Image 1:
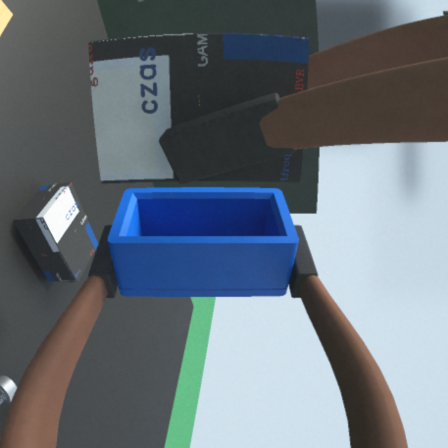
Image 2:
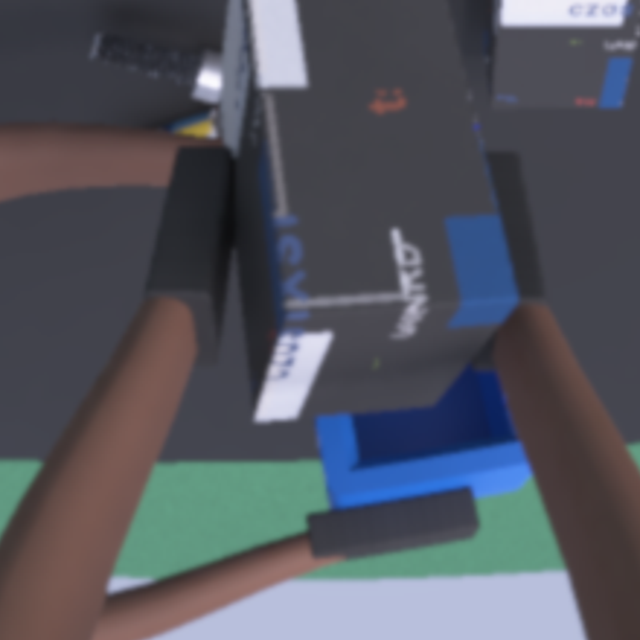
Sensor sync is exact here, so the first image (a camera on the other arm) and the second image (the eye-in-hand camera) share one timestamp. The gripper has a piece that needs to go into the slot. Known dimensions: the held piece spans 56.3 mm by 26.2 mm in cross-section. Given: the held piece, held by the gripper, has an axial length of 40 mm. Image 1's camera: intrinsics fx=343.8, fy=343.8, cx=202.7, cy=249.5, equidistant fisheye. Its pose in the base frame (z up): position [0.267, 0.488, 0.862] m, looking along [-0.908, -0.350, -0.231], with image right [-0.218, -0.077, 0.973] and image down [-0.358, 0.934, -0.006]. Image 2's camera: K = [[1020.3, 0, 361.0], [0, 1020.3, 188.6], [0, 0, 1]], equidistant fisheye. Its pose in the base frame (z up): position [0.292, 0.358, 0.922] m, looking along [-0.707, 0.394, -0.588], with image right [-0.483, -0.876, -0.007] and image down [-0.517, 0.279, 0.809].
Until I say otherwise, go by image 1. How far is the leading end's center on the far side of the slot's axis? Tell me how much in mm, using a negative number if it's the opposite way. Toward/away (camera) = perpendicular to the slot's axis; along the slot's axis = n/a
-15.1

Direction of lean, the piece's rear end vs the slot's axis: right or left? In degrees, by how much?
left, 1 degree

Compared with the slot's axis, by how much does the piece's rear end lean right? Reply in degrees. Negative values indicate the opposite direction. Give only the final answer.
-1

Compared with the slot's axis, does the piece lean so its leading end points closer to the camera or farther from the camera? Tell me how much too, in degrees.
closer, 10 degrees

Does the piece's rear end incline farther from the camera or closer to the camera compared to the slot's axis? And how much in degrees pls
farther, 10 degrees

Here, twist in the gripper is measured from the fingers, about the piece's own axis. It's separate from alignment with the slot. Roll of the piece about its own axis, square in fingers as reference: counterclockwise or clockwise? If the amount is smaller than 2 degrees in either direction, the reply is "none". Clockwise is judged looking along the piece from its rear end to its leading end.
counterclockwise

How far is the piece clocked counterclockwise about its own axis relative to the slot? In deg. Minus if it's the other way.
-1

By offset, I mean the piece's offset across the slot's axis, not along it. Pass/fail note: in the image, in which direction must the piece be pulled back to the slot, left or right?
Right

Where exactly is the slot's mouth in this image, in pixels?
[203, 211]

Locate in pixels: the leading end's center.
[200, 168]

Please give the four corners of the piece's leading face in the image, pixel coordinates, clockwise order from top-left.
[122, 159], [282, 158], [299, 183], [101, 184]

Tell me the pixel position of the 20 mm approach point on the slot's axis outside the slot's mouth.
[203, 165]

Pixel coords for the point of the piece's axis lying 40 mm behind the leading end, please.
[199, 38]

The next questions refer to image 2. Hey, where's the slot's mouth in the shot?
[406, 291]

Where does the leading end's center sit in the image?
[318, 239]

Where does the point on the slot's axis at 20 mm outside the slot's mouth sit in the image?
[413, 246]

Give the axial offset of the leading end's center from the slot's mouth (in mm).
26.3 mm

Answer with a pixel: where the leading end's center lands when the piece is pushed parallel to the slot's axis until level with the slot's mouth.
[322, 300]

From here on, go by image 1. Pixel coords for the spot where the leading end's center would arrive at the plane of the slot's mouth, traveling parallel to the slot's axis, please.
[201, 235]
